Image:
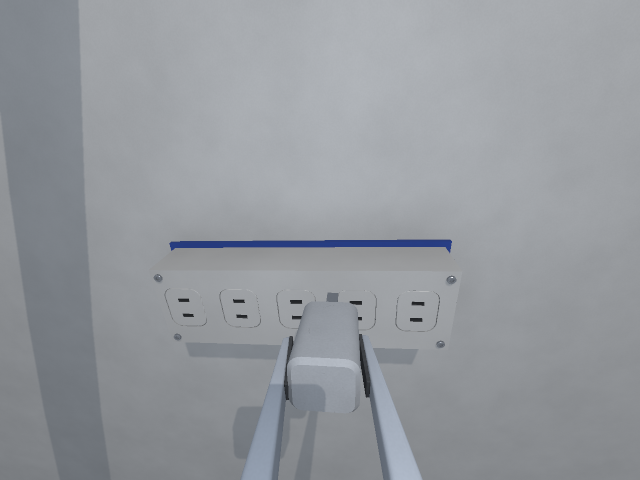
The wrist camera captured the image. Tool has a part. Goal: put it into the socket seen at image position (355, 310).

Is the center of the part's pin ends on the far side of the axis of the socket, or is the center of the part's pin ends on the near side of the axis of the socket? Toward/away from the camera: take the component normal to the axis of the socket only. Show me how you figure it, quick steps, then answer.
Tip at (333, 303), socket at (355, 310)
Gap along the axis ≈ 10.8 mm
Pushed straight in, it lands at (333, 292)
Its miss has a component of 17.5 px to the near side
Scale that way ≈ 1.29 px/mm
Offset = 17.5 / 1.29 = 13.6 mm
Final answer: near side

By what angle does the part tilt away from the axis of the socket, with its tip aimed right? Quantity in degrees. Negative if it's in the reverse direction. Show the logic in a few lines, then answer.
Tip at (333, 303)
50 mm back along its center line: (326, 362)
If it were straight, that would be at (327, 375)
The difference has a component of 1.3 px left
At about 2.33 px/mm, that's 1.3 / 2.33 = 0.6 mm
Its back end leans asin(0.6 / 50) = 1° that way, so its tip points right
Final answer: 1

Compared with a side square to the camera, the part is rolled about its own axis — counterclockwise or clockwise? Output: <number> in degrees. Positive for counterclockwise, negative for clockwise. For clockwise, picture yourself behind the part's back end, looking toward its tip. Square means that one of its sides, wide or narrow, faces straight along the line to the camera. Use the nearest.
6

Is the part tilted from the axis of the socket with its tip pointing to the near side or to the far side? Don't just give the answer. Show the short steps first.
Tip at (333, 303)
50 mm back along its center line: (326, 362)
If it were straight, that would be at (327, 375)
The difference has a component of 12.1 px to the near side
At about 1.68 px/mm, that's 12.1 / 1.68 = 7.2 mm
Its back end leans asin(7.2 / 50) = 8° that way, so its tip points to the far side
Final answer: far side
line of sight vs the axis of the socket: 39°
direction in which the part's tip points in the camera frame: [0.10, -0.28, 0.96]
